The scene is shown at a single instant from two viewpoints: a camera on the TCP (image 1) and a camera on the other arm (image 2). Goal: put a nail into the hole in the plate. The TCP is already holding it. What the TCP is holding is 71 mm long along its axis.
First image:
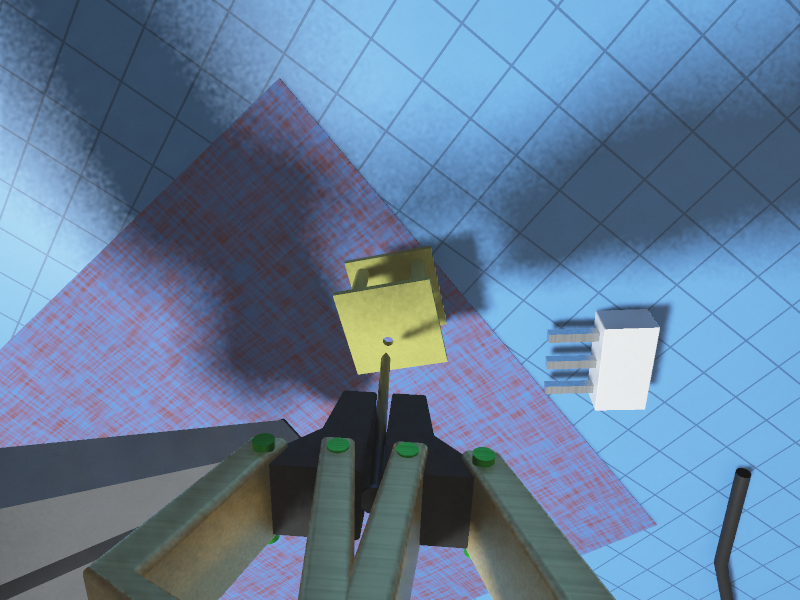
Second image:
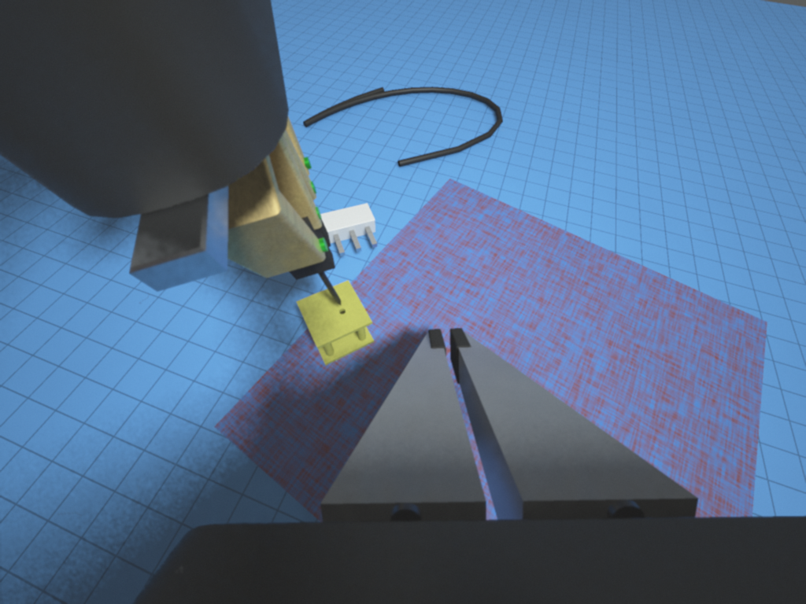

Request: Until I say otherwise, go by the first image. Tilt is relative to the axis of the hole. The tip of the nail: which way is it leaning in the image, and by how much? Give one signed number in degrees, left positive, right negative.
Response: 2°
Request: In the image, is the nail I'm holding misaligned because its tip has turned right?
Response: No
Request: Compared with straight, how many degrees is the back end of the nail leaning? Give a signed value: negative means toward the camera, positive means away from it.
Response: -11°
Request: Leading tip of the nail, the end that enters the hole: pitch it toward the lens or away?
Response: Toward the lens
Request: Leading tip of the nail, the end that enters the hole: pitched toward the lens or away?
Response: Away
